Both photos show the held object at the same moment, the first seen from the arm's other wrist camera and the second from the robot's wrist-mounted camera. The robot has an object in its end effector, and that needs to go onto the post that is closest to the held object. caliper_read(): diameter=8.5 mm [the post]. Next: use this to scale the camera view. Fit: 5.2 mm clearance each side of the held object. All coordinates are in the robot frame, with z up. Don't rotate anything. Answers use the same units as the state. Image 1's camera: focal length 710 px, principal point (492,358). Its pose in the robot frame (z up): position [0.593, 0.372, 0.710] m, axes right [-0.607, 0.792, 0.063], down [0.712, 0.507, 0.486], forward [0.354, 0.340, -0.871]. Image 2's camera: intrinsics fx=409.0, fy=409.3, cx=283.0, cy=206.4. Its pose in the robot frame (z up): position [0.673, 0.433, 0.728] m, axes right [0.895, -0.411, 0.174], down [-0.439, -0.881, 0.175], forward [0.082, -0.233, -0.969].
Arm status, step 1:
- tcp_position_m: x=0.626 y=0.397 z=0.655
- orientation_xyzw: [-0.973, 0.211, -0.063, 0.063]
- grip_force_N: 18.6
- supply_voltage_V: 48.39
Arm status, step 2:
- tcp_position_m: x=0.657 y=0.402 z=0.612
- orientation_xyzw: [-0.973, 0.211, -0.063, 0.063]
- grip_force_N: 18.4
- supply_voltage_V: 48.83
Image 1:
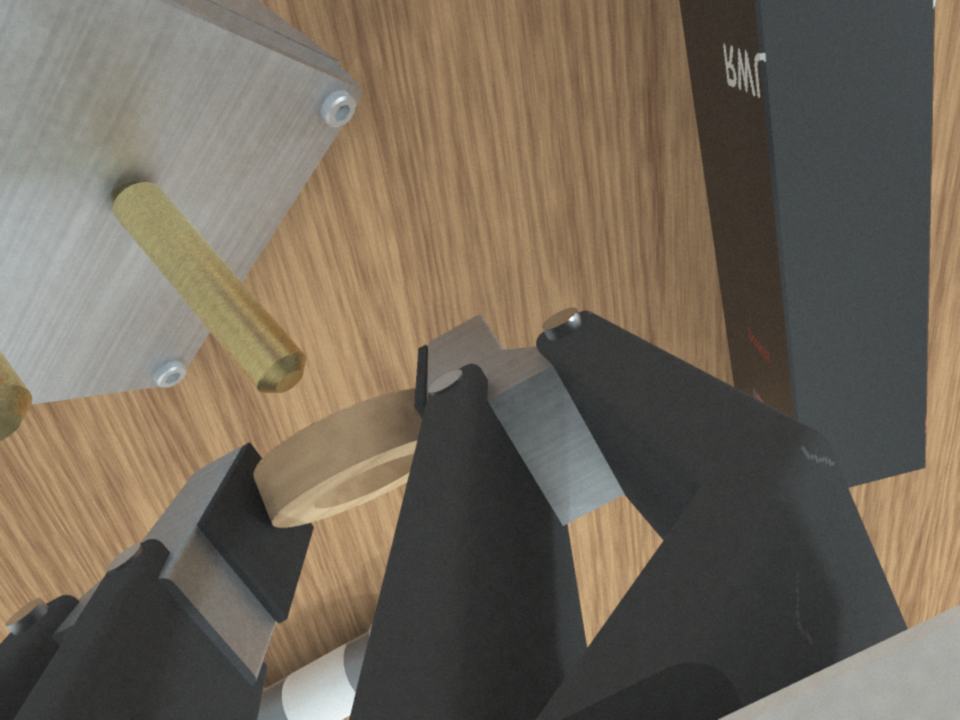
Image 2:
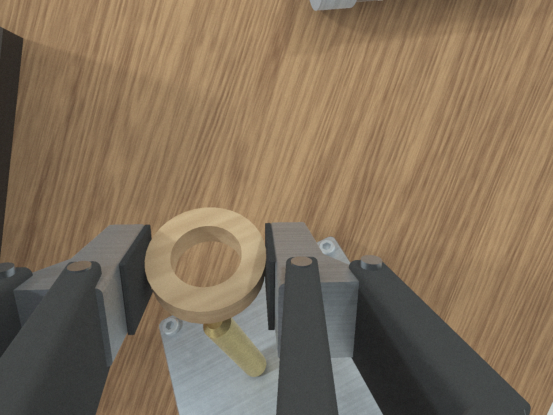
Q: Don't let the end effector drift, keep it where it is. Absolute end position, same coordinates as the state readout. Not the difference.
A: x=0.657 y=0.402 z=0.612
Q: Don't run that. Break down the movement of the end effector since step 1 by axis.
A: x=0.031 y=0.005 z=-0.043
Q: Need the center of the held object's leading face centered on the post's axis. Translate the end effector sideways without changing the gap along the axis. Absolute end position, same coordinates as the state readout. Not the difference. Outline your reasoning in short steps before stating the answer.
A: Now at x=0.657 y=0.402 z=0.612
Move by x=-0.005 y=-0.006 z=0.008
x: 0.657 - 0.005 = 0.652
y: 0.402 - 0.006 = 0.396
z: 0.612 + 0.008 = 0.620
Final answer: x=0.652 y=0.396 z=0.620
